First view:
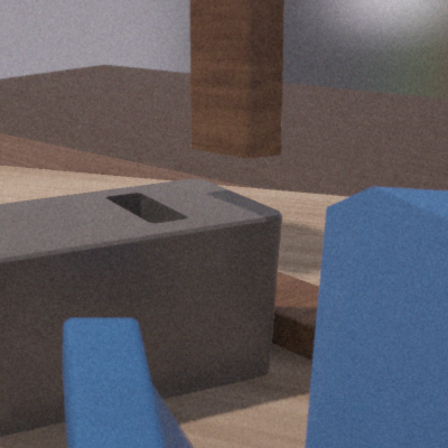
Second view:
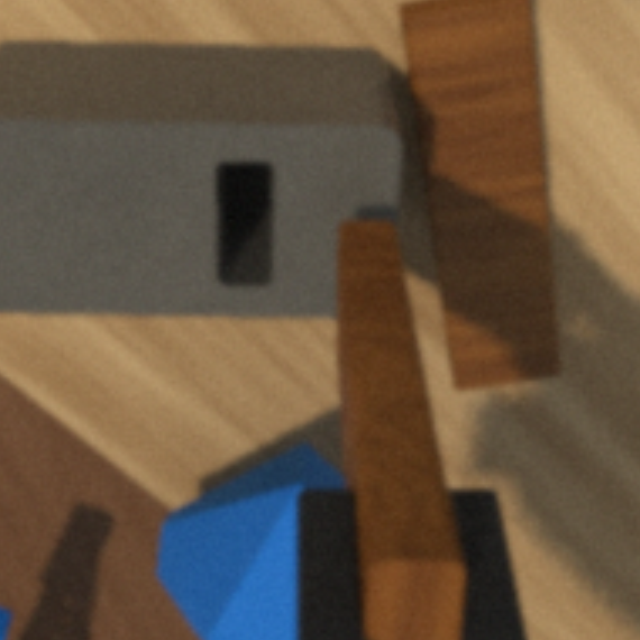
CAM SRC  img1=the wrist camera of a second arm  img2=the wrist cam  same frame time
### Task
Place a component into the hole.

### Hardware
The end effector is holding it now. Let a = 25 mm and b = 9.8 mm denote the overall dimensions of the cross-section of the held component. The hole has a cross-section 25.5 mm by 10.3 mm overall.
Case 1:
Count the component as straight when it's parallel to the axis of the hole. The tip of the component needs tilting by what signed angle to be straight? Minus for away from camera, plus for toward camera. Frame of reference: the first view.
-4°
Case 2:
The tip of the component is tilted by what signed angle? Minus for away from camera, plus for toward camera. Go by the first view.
+4°
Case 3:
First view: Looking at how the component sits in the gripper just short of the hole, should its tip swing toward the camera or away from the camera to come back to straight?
Its tip should swing 4° away from the camera.
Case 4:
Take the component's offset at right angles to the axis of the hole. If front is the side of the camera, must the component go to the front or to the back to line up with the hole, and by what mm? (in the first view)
To the front, 7.1 mm.
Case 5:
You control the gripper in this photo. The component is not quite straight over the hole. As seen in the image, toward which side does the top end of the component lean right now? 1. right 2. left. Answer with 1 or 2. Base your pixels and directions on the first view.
2
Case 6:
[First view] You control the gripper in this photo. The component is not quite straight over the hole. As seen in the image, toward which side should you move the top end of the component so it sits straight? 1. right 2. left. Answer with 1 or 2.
1
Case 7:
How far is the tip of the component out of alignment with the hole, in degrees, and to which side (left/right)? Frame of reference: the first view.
3 degrees, right
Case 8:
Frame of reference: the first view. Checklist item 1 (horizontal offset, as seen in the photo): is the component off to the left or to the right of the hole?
Right
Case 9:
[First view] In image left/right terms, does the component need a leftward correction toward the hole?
Yes
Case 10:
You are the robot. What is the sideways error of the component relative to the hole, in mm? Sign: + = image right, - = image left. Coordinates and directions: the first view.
+20.8 mm
